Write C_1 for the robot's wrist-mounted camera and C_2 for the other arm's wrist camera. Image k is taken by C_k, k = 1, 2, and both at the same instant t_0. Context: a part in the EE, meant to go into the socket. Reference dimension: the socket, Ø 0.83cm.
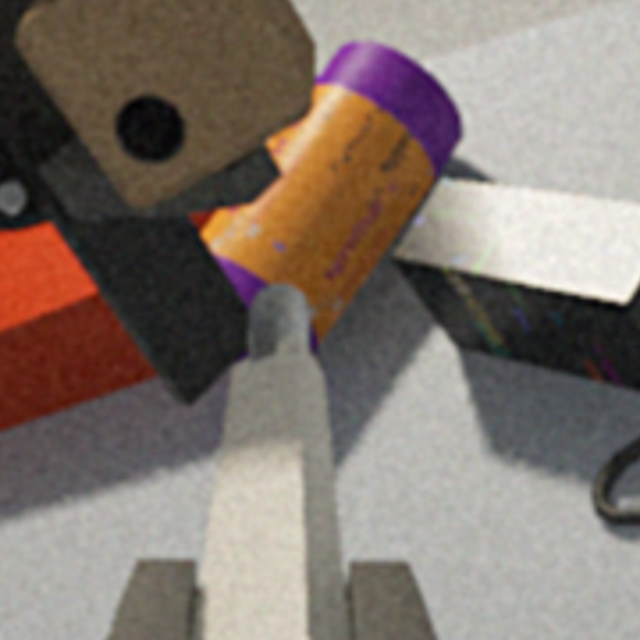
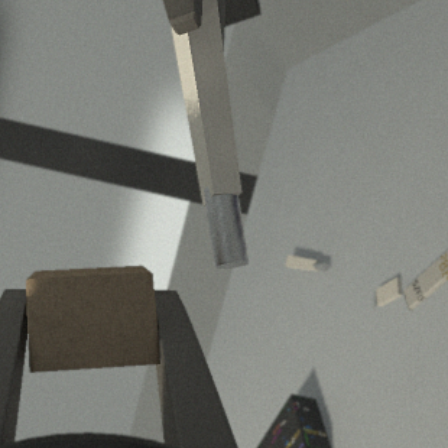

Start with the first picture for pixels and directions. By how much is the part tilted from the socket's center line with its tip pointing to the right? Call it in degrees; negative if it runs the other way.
-1
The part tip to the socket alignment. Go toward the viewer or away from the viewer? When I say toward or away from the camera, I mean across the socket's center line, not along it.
Toward
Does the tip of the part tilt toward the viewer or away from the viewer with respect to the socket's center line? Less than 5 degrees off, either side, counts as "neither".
neither
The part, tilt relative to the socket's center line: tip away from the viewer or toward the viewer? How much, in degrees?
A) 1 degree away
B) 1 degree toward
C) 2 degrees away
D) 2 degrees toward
C
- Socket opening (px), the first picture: [150, 130]
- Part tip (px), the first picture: [279, 309]
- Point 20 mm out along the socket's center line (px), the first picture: [131, 199]
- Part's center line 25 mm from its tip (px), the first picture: [277, 405]
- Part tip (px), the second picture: [232, 265]
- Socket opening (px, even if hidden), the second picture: [107, 272]
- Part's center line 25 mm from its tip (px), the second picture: [216, 166]
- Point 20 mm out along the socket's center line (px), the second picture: [101, 189]
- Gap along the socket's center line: 0.0003 m
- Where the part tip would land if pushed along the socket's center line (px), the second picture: [232, 266]
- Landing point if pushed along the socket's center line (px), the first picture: [279, 308]
